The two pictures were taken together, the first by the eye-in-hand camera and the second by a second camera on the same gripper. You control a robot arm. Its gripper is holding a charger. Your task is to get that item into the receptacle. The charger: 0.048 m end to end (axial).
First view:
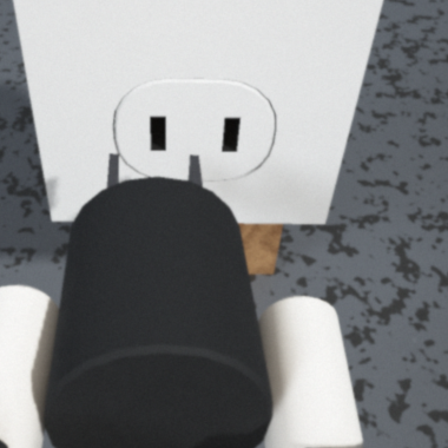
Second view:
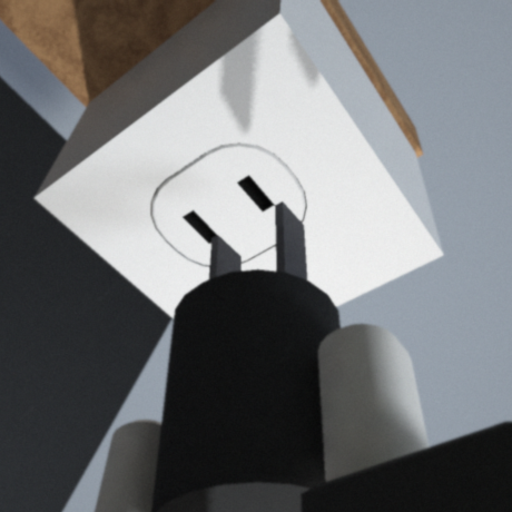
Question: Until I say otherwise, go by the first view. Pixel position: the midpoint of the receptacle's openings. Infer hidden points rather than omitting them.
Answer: (194, 134)

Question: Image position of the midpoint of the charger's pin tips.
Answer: (153, 169)

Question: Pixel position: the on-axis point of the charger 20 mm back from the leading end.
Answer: (155, 250)

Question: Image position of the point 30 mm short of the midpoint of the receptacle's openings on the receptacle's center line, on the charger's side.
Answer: (198, 266)

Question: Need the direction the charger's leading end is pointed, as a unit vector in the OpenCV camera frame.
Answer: [-0.06, -0.61, 0.79]

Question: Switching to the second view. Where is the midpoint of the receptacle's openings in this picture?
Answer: (228, 211)

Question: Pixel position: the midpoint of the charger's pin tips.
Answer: (257, 230)

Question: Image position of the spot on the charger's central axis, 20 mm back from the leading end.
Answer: (257, 328)

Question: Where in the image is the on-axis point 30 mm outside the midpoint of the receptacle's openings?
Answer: (209, 330)

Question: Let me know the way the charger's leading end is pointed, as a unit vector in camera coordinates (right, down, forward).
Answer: [-0.02, -0.77, 0.63]

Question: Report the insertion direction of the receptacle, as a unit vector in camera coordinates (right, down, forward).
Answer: [0.03, -0.68, 0.73]

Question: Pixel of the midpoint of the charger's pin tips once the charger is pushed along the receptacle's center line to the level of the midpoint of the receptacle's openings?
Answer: (260, 195)

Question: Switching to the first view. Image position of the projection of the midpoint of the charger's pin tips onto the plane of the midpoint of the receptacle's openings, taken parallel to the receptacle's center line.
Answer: (155, 130)

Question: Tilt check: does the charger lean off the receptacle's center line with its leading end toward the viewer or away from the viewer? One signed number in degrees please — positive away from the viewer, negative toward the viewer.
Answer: 7.7

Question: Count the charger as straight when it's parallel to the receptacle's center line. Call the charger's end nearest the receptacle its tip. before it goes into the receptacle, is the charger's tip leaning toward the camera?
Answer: no

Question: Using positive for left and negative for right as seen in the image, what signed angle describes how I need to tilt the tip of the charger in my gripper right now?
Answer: -2.4°

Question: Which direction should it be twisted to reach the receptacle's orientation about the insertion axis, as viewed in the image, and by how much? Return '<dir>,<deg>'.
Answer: counterclockwise,1.6

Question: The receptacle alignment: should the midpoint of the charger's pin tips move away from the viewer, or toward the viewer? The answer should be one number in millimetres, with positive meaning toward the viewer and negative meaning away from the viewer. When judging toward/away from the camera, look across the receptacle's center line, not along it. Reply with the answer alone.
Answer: -1

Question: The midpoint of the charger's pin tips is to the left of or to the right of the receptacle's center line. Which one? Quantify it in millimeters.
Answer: 7 mm left

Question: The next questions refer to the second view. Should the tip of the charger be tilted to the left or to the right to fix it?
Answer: The tip should be tilted to the right.

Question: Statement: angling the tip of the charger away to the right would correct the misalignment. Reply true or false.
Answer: true
